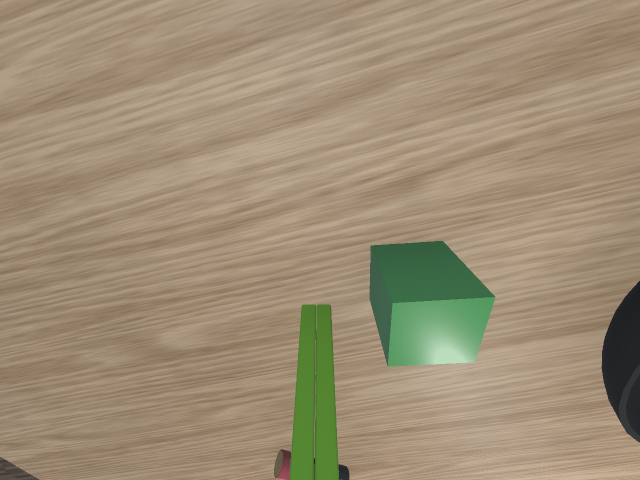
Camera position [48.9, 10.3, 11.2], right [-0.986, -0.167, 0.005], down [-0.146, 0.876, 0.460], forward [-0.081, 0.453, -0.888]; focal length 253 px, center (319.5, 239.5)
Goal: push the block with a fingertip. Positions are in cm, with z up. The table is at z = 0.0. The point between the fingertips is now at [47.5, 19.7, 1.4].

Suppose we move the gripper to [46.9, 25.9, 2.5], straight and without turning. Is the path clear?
Yes

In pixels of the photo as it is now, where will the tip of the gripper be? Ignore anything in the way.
[308, 408]
